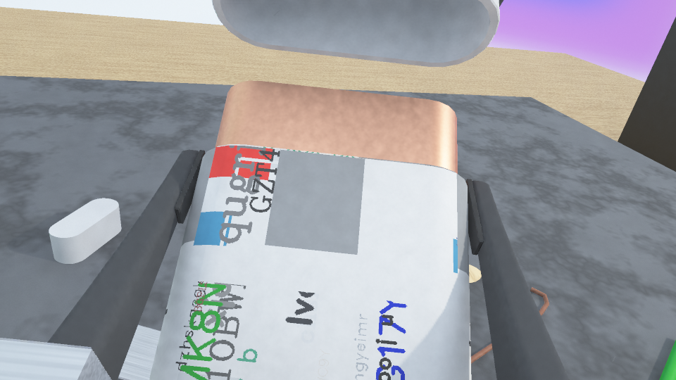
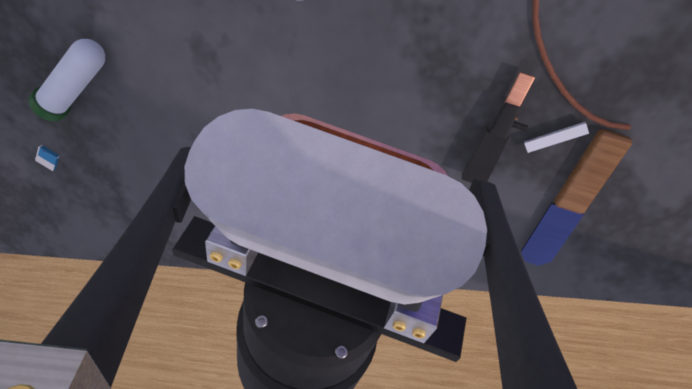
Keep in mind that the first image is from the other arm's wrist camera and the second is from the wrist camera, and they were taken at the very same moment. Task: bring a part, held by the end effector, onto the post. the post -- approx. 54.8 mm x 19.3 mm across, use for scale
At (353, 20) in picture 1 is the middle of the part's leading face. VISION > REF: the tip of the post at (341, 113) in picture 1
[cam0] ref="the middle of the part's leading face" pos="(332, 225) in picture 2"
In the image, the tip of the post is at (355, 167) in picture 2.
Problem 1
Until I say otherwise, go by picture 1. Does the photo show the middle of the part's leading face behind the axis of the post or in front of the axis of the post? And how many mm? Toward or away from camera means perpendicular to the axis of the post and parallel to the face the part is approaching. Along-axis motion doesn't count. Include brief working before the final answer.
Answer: Picture 1: leading end at (353, 20), post at (341, 113)
Picture 2: leading end at (332, 225), post at (355, 167)
Let g be the gap along the axis, d the offset away from picture 1's camera, and s the offset to the right in picture 1
s ≈ 0.5 mm
In picture 1 it looks 19.5 mm out along the axis: 0.84 g - 0.55 d = 19.5
In picture 2 it looks -14.9 mm out along the axis: 0.35 g + 0.93 d - 0.14 s = -14.9
Solving: g = 10.2 mm, d = -19.8 mm
Final answer: in front, 19.8 mm
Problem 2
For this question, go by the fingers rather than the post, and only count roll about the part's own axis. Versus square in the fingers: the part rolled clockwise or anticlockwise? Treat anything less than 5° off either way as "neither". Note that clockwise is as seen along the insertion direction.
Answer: clockwise
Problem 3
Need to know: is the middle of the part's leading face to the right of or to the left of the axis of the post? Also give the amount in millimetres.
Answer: right, 0.5 mm
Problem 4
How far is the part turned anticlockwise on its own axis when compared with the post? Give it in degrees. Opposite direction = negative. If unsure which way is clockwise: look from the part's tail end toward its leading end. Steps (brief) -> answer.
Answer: Across its leading end, its midline runs from (212, 4) to (494, 36)
Matched to the post, that would run from (212, 5) to (494, 36)
So it's rolled about 0°
Final answer: 0
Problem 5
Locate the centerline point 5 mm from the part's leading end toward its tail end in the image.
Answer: (355, 3)
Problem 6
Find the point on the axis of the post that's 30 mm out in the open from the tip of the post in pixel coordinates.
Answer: (351, 19)
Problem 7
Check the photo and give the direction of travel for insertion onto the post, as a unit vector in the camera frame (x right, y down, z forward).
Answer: [-0.09, 0.91, -0.40]
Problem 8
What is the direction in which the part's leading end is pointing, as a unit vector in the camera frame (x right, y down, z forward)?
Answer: [-0.09, 0.91, -0.40]
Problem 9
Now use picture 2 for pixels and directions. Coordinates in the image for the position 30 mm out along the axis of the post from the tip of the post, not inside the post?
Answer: (365, 120)
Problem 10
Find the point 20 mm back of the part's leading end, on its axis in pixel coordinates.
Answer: (334, 203)
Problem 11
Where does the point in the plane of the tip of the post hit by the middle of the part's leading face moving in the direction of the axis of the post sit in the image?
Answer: (331, 234)
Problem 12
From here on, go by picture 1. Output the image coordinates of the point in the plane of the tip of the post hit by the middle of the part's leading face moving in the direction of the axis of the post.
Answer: (349, 60)
